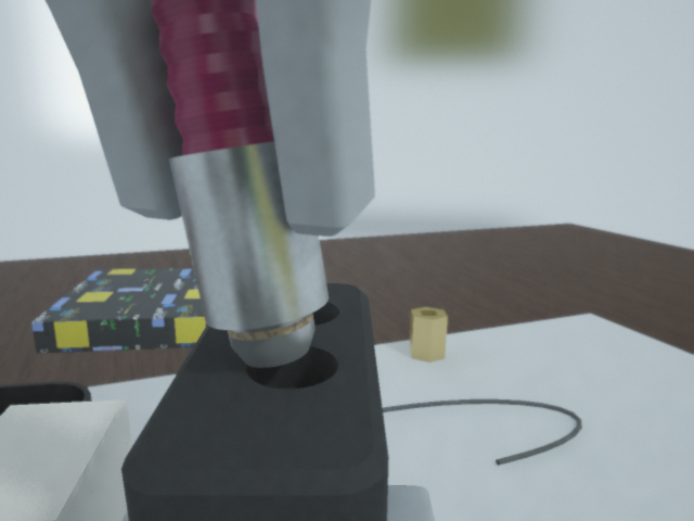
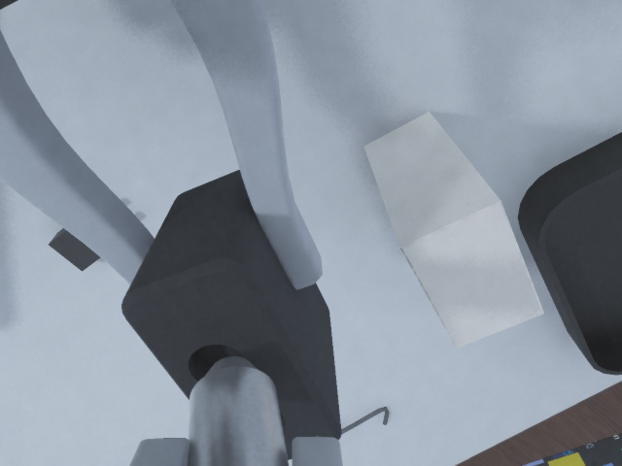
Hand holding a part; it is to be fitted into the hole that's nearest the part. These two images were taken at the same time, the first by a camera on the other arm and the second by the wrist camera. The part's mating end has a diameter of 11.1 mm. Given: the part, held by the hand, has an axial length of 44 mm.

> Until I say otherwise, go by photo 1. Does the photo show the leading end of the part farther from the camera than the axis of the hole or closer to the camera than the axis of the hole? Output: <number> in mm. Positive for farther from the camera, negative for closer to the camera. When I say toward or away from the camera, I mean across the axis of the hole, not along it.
2.0

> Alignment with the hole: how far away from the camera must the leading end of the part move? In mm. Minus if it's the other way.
-2.0

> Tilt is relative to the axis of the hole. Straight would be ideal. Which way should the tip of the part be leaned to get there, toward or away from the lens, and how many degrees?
Away from the lens, 5°

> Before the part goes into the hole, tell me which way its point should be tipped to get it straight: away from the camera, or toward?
Away

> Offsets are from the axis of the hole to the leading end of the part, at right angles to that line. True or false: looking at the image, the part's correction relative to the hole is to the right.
True

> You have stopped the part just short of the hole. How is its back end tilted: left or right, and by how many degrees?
Left, 8°

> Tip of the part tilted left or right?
Right
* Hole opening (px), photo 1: (292, 365)
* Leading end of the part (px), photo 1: (276, 353)
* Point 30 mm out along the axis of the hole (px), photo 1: (284, 123)
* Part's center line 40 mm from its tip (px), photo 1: (213, 27)
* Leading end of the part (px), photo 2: (231, 372)
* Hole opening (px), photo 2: (218, 367)
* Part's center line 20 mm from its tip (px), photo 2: (238, 463)
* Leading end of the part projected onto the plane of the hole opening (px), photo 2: (232, 369)
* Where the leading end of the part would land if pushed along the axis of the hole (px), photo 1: (277, 359)
